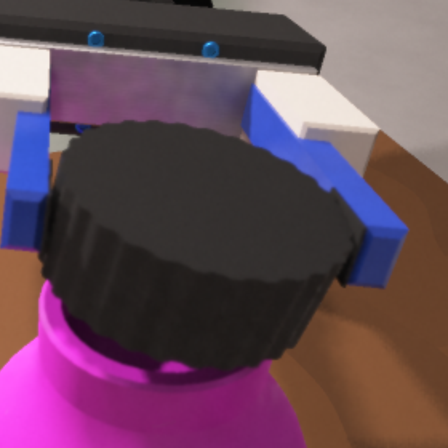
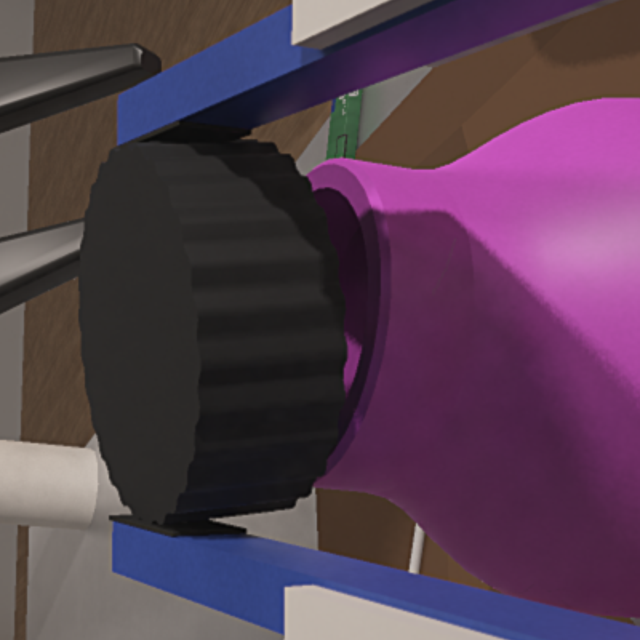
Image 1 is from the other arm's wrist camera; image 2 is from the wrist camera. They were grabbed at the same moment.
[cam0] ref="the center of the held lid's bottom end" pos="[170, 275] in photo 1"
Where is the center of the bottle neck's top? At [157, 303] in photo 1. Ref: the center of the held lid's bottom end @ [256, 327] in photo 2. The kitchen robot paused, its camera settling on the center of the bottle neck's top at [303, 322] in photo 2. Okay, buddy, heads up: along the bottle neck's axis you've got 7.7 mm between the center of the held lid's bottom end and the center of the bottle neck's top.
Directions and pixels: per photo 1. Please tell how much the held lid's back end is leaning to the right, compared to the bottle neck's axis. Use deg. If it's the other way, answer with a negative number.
10
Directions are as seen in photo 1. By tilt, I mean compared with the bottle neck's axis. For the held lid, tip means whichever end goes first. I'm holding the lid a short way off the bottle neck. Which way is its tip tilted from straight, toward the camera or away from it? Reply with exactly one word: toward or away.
toward
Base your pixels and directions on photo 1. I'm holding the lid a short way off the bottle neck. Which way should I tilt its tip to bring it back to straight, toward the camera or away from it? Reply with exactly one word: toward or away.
away
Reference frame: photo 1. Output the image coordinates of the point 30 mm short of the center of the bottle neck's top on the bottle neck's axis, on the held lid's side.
[177, 183]
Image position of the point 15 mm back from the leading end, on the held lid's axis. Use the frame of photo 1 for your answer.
[195, 215]
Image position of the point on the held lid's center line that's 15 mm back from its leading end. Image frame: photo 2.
[164, 334]
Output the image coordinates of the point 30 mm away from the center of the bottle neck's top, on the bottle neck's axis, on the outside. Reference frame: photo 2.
[118, 298]
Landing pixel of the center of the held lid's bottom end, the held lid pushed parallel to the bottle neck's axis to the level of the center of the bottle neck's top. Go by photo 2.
[302, 333]
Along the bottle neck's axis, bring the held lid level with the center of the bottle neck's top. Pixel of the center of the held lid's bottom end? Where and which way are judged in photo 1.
[165, 303]
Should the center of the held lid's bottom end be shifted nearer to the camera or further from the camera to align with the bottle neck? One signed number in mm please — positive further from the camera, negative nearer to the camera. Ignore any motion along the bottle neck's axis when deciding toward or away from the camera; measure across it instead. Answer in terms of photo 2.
0
